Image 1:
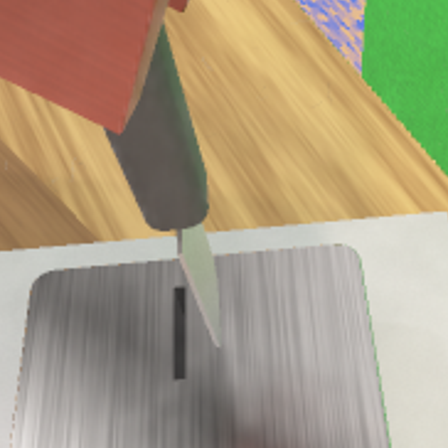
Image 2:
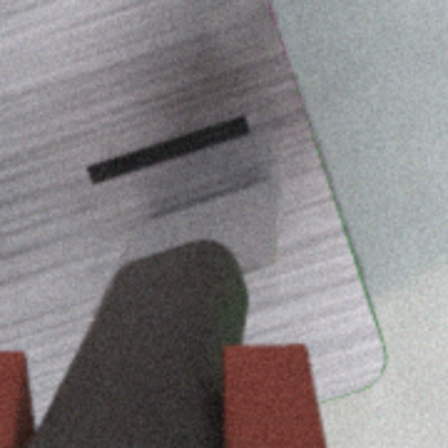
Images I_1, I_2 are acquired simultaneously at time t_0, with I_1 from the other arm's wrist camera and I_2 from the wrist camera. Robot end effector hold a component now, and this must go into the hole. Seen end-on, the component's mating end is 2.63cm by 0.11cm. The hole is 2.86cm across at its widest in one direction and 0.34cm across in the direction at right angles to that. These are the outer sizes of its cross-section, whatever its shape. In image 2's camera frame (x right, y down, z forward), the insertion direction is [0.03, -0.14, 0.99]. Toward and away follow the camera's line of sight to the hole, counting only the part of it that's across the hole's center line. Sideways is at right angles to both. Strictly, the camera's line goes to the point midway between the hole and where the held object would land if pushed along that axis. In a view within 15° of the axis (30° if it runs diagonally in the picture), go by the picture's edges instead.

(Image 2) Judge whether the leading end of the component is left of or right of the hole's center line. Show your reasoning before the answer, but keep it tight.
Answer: Tip at (210, 202), hole at (168, 150)
Gap along the axis ≈ 0.7 mm
Pushed straight in, it lands at (210, 201)
Its miss has a component of 42.6 px right
Scale that way ≈ 5.86 px/mm
Offset = 42.6 / 5.86 = 7.3 mm
Answer: Right

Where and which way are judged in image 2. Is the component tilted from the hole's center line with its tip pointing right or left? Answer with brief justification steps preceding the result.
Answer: Tip at (210, 202)
50 mm back along its center line: (180, 293)
If it were straight, that would be at (201, 299)
The difference has a component of 20.7 px left
At about 7.51 px/mm, that's 20.7 / 7.51 = 2.8 mm
Its rear end leans asin(2.8 / 50) = 3° that way, so its tip points right
Answer: Right

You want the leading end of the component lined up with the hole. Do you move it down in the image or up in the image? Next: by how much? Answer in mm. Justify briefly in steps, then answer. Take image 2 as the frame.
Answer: Tip at (210, 202), hole at (168, 150)
Gap along the axis ≈ 0.7 mm
Pushed straight in, it lands at (210, 201)
Its miss has a component of 50.5 px down in the image
Scale that way ≈ 5.73 px/mm
Offset = 50.5 / 5.73 = 8.8 mm
Answer: Up, 8.8 mm

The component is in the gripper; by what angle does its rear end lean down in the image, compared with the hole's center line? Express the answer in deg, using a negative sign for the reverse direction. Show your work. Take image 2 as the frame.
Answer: Tip at (210, 202)
50 mm back along its center line: (180, 293)
If it were straight, that would be at (201, 299)
The difference has a component of 4.9 px up in the image
At about 7.24 px/mm, that's 4.9 / 7.24 = 0.7 mm
Its rear end leans asin(0.7 / 50) = 1° that way, so its tip points down in the image
Answer: -1

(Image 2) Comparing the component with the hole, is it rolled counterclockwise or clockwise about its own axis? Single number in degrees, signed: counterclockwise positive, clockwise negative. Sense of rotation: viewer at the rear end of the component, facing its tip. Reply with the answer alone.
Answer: 1
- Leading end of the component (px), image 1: (218, 313)
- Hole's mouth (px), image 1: (179, 331)
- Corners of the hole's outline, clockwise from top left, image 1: (173, 287), (185, 286), (186, 378), (173, 380)
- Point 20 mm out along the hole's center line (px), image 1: (163, 290)
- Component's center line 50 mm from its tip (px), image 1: (176, 197)
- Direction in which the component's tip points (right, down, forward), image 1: [0.05, 0.44, 0.90]
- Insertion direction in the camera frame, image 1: [0.03, 0.48, 0.88]
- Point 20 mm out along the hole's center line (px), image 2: (160, 178)
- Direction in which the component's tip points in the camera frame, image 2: [0.09, -0.12, 0.99]
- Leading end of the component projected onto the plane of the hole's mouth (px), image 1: (219, 314)
